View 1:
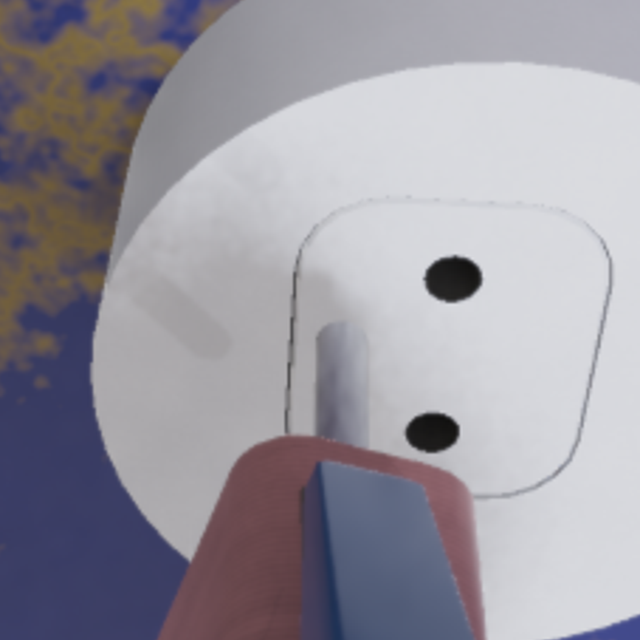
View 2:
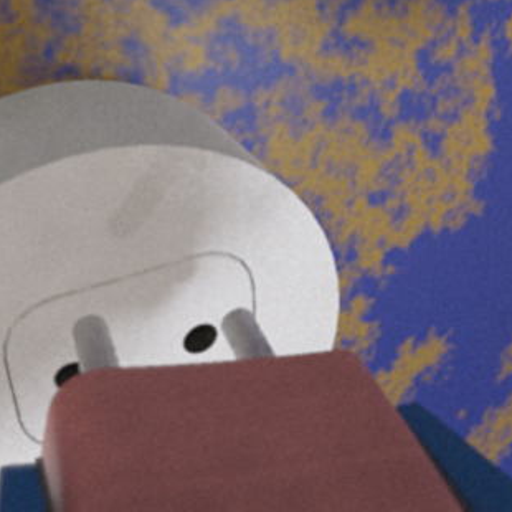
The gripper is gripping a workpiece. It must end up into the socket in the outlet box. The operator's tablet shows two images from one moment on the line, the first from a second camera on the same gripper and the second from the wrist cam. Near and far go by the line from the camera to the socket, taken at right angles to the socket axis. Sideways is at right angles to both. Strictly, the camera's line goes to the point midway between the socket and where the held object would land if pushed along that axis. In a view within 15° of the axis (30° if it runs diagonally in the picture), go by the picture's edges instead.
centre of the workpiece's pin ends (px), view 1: [307, 410]
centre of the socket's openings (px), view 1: [442, 358]
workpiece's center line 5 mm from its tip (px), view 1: [306, 452]
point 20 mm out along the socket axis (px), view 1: [458, 513]
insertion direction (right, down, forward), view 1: [0.03, -0.55, 0.84]
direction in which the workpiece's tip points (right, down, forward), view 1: [0.04, -0.60, 0.80]
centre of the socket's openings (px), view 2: [137, 358]
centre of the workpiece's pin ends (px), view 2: [164, 324]
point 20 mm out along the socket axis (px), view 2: [180, 453]
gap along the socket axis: 10.2 mm
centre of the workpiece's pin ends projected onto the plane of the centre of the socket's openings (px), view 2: [141, 281]
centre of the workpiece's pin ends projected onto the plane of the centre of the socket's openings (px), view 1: [308, 337]

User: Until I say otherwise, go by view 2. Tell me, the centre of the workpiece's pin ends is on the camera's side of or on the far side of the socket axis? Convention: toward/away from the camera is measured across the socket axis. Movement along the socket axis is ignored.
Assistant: camera's side

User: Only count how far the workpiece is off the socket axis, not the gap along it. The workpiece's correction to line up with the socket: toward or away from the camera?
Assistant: Away

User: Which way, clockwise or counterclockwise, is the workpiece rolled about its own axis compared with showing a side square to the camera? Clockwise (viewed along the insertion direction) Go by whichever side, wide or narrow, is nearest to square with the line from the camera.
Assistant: clockwise

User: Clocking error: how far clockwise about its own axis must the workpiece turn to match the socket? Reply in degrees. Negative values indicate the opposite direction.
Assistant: -14.9

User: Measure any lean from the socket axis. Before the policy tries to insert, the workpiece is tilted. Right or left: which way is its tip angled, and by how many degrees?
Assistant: Right, 3.7 degrees

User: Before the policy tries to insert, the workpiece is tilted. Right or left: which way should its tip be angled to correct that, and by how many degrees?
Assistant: Left, 3.7 degrees
